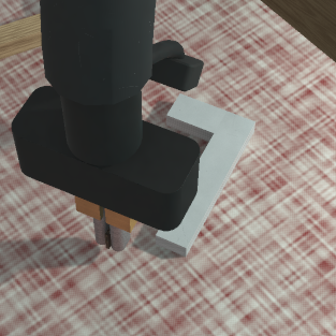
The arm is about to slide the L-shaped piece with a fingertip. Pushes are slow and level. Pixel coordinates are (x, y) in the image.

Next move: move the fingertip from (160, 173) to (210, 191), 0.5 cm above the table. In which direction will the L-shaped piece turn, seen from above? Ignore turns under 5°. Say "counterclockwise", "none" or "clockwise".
counterclockwise
